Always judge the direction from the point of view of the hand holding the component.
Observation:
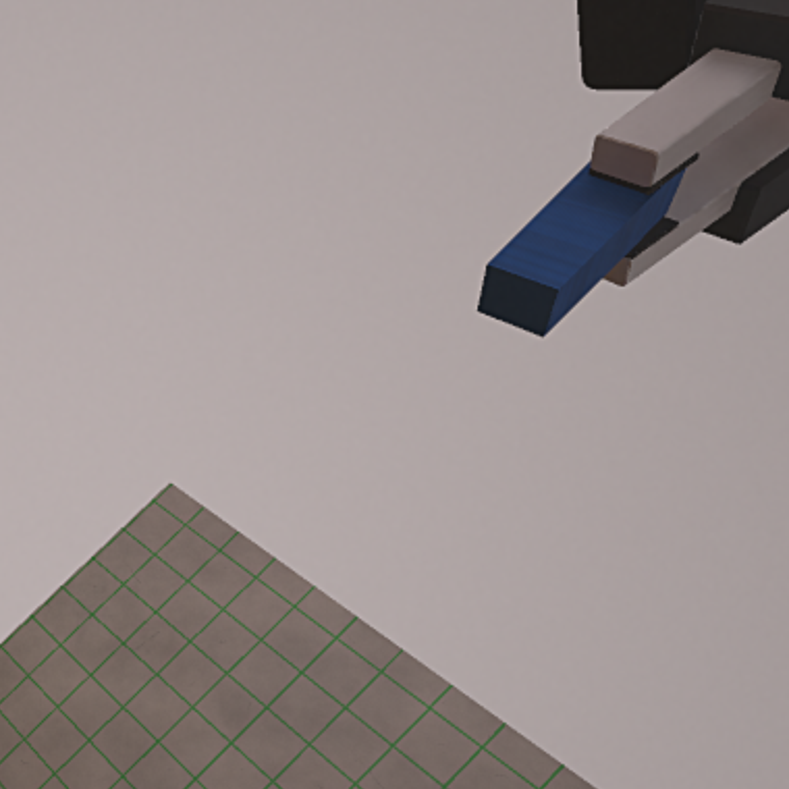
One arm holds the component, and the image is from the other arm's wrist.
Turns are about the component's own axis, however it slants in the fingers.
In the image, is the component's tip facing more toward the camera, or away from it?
toward

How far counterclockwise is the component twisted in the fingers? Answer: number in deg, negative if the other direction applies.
+5
